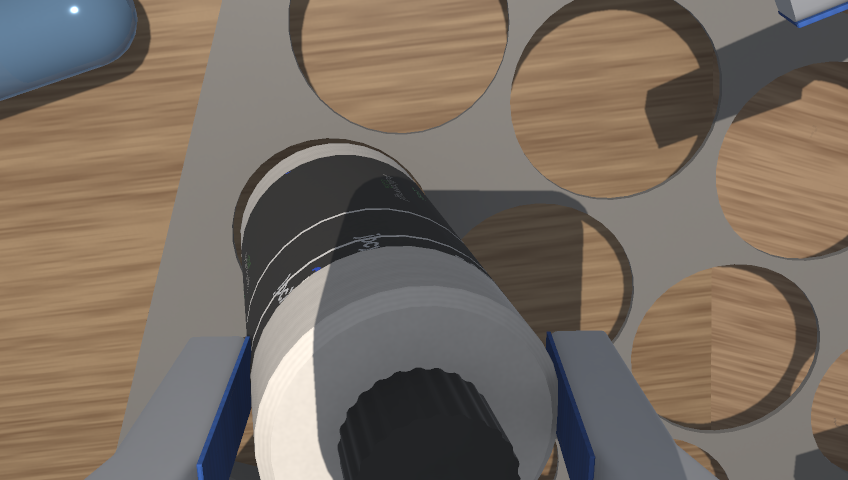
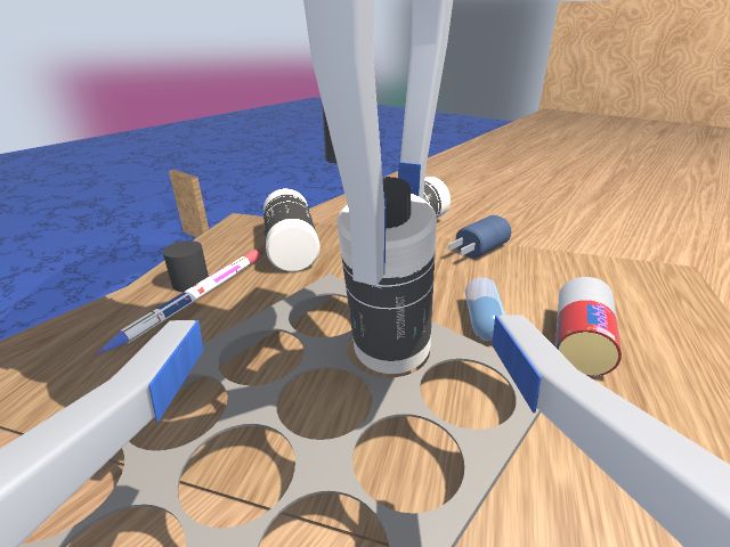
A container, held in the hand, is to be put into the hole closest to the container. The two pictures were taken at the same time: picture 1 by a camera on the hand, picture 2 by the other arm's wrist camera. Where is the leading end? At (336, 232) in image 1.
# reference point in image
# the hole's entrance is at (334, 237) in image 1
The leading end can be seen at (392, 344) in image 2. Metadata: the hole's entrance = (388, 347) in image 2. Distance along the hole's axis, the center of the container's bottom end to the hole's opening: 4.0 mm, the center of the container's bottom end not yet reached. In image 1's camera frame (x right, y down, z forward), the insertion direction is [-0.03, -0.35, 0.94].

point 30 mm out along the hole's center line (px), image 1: (322, 288)
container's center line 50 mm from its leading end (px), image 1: (371, 323)
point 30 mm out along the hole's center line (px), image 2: (389, 304)
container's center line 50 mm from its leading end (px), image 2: (389, 279)
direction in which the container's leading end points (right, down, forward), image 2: [0.07, 0.75, 0.66]
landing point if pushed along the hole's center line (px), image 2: (391, 349)
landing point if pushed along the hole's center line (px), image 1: (337, 227)

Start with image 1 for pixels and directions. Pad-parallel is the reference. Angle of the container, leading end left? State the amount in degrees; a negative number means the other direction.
11.4

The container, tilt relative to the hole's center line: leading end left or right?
left

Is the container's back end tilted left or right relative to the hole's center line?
right

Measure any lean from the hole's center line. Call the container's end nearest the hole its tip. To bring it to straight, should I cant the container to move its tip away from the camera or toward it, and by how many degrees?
Tip toward the camera, 3.6°

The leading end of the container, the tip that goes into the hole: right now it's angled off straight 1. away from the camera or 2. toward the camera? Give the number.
1

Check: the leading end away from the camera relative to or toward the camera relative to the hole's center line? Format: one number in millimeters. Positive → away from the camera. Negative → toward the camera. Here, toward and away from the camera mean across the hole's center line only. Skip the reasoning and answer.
-2.7

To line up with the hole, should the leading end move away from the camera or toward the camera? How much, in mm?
away, 2.7 mm

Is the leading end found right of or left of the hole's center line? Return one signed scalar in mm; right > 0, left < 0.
0.2
